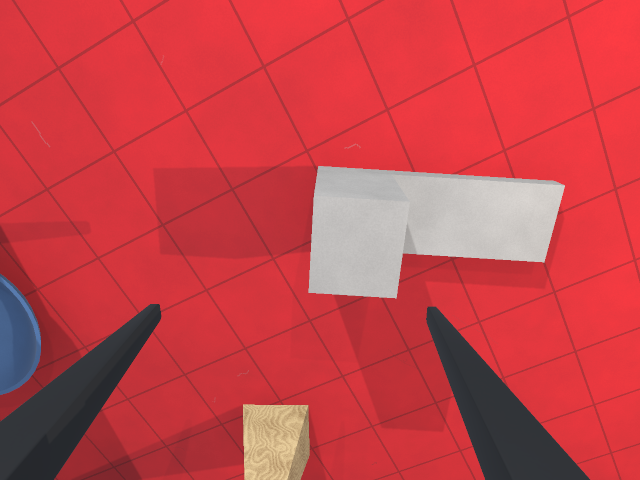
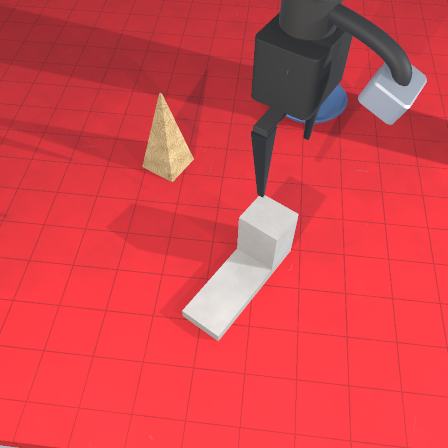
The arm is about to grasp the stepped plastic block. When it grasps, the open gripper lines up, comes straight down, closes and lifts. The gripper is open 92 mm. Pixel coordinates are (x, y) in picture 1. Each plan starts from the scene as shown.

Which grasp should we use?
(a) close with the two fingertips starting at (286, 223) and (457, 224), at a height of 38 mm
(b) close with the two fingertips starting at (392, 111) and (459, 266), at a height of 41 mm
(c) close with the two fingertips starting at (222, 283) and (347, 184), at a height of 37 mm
(a)
